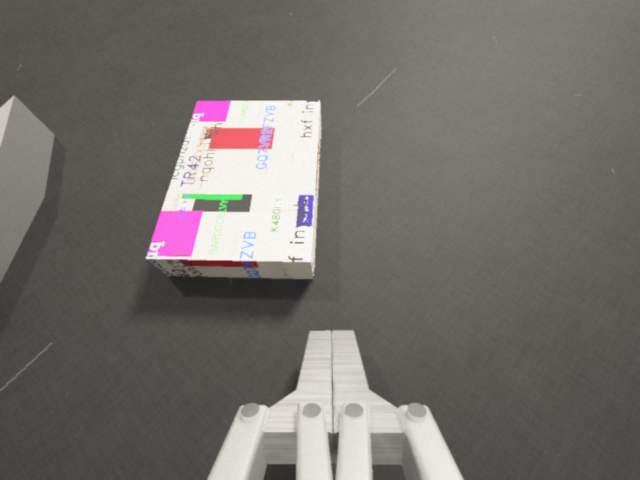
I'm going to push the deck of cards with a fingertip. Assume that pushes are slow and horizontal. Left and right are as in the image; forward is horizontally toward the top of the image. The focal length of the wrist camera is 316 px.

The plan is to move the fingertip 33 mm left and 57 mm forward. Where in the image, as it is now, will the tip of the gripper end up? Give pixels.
(257, 215)

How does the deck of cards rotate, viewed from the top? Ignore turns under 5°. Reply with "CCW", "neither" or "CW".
neither
